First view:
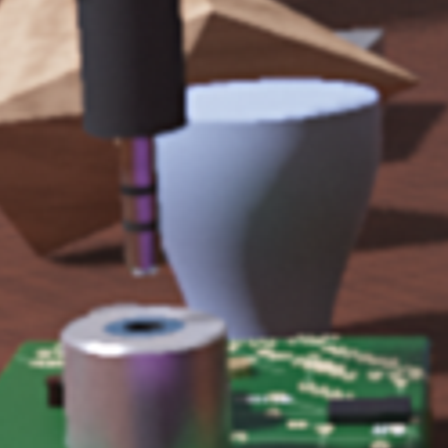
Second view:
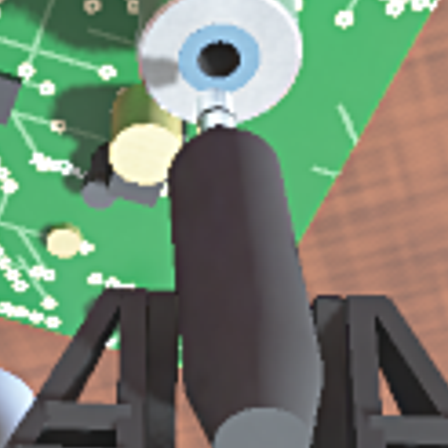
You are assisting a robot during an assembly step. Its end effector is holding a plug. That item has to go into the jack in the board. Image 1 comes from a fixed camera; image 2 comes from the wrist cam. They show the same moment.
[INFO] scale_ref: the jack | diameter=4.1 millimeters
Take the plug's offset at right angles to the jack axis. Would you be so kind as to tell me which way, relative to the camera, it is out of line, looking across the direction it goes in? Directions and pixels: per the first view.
Away from the camera
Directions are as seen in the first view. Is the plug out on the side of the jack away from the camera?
Yes
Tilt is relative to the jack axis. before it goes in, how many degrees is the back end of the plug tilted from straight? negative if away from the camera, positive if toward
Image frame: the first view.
+5.5°
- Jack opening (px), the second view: x=219, y=59
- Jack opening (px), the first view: x=144, y=327
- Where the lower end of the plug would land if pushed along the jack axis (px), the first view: x=147, y=322
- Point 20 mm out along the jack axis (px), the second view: x=227, y=181
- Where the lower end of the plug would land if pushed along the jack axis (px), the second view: x=211, y=73
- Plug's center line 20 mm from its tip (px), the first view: x=132, y=62
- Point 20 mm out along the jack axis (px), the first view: x=133, y=116
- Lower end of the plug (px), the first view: x=145, y=269
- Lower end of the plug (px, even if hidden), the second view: x=213, y=102
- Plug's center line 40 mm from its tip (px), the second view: x=250, y=361
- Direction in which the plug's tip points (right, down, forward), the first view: [0.09, 0.95, 0.31]
